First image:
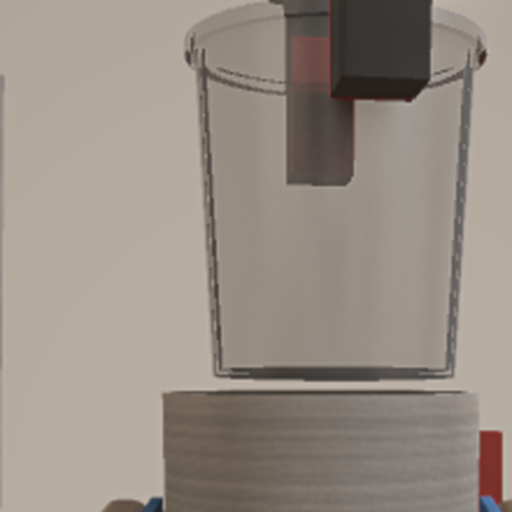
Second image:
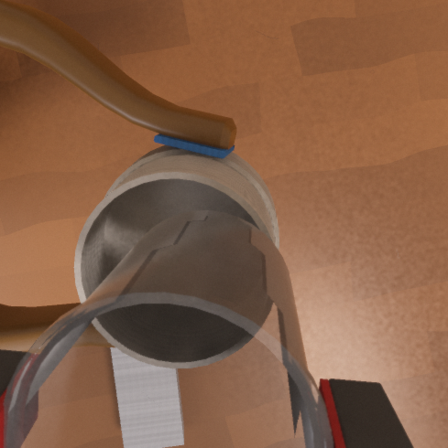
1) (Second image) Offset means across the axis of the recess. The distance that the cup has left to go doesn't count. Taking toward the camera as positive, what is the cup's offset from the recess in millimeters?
-1.7 mm
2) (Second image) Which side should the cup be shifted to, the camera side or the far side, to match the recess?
The camera side, 1.7 mm.
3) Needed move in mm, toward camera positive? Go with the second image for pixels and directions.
1.7 mm
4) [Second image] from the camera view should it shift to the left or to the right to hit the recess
to the left
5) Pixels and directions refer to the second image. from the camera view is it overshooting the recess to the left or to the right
to the right
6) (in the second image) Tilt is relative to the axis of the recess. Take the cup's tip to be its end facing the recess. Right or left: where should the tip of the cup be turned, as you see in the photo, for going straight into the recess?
left
